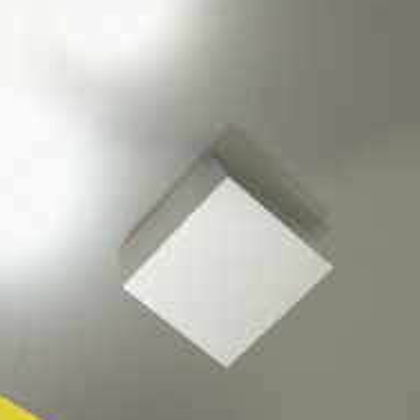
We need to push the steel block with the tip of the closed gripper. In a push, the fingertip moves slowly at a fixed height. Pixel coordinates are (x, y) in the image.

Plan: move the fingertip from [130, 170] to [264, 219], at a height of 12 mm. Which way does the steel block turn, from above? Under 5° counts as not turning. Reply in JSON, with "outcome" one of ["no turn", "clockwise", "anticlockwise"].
{"outcome": "clockwise"}
